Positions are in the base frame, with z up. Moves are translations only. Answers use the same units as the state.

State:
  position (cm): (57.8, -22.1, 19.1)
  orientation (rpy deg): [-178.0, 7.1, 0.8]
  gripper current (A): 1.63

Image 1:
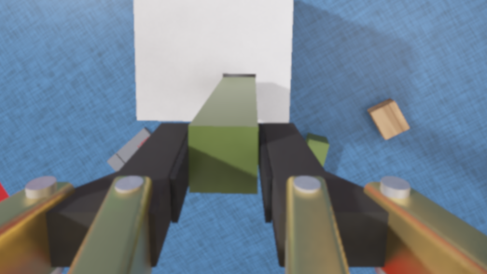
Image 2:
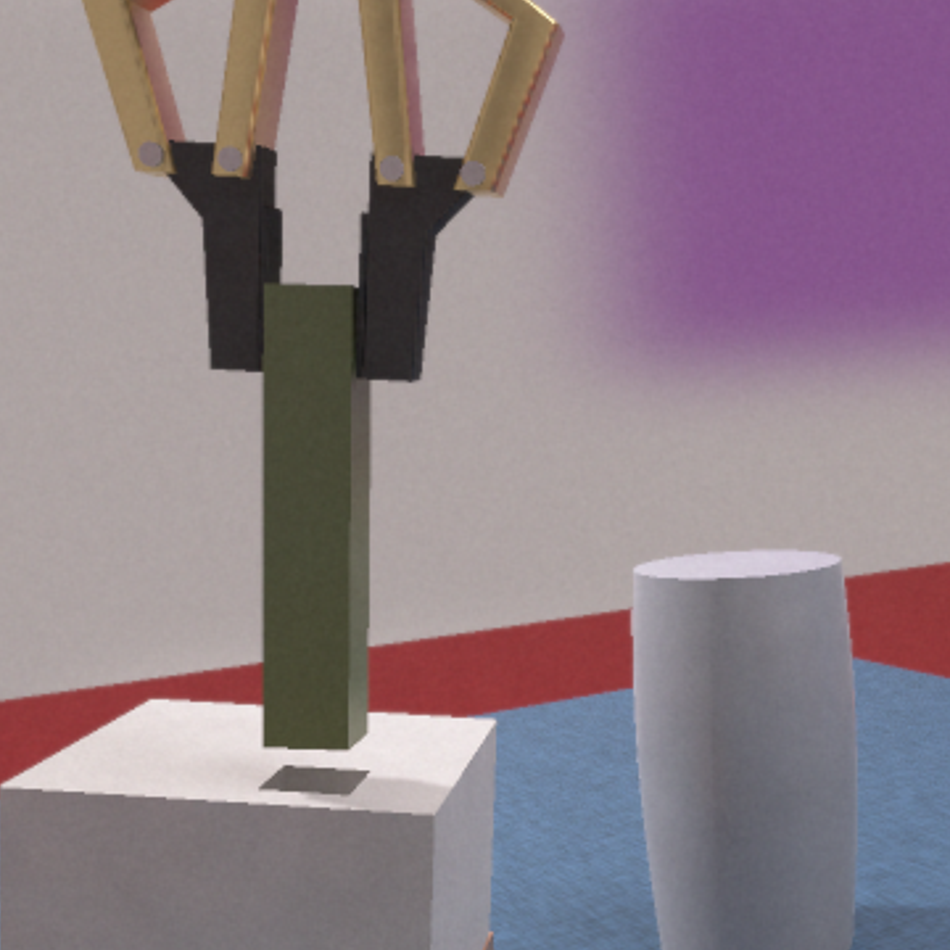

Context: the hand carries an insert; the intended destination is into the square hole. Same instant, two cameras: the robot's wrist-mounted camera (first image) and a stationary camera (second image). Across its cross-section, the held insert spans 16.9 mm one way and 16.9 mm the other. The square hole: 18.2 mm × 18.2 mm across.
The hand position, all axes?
(57.8, -22.1, 19.1)

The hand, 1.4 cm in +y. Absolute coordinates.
(57.8, -20.7, 19.1)
